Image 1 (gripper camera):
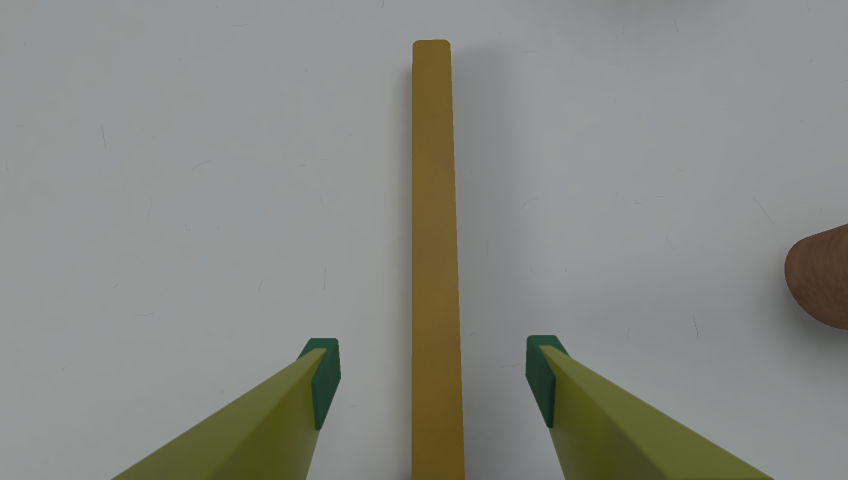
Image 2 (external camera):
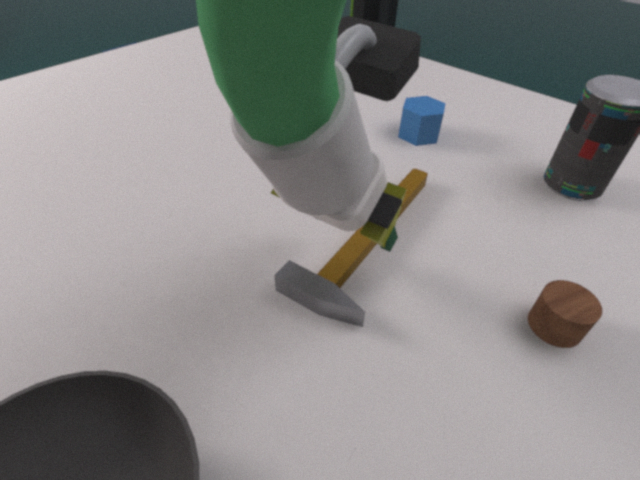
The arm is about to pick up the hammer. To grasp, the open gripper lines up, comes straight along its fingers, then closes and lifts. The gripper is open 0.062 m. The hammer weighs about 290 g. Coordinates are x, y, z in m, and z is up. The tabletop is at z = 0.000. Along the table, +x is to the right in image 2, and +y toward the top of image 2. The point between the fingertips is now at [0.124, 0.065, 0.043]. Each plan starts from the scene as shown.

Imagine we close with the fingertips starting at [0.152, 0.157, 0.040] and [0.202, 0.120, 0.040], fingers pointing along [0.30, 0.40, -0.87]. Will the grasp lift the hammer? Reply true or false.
false

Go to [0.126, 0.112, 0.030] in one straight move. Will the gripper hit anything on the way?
No

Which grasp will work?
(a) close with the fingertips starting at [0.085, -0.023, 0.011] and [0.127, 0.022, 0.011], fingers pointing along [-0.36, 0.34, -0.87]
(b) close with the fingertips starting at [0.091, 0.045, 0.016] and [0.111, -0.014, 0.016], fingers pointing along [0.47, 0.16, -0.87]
(a)

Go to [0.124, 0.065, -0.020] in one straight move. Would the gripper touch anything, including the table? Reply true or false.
true

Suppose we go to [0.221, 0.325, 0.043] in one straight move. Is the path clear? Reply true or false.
false
